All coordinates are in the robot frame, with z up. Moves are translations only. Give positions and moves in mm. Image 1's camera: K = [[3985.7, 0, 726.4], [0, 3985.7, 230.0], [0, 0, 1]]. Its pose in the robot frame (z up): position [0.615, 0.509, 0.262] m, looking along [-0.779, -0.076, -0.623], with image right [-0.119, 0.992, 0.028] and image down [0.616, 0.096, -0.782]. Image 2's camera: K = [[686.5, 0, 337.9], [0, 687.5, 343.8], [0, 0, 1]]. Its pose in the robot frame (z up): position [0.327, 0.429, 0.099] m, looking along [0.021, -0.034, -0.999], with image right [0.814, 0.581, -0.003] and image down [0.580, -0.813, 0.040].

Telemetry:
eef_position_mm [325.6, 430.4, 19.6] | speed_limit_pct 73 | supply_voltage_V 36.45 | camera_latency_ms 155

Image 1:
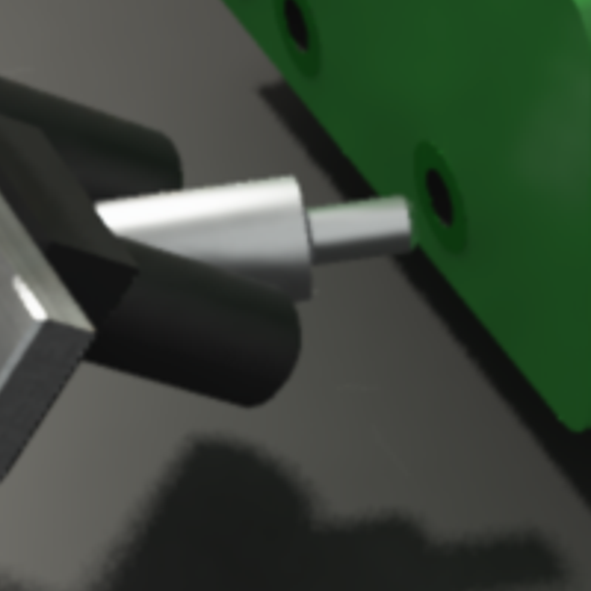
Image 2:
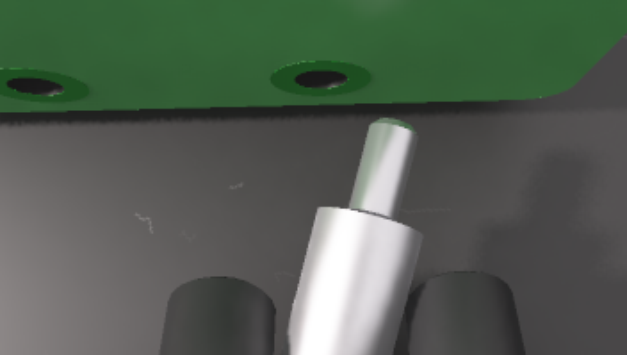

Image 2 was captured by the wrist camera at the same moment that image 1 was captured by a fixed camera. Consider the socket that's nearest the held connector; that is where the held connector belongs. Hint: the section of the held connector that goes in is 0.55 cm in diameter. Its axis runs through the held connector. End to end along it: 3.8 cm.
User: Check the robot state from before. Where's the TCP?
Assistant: [325.6, 430.4, 19.6]

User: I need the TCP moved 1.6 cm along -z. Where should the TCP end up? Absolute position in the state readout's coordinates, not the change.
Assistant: [325.6, 430.4, 3.6]

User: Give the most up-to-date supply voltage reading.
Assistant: 36.45 V

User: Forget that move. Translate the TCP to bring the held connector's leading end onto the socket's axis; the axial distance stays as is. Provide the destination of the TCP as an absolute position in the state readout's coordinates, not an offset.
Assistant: [319.1, 425.5, 14.6]
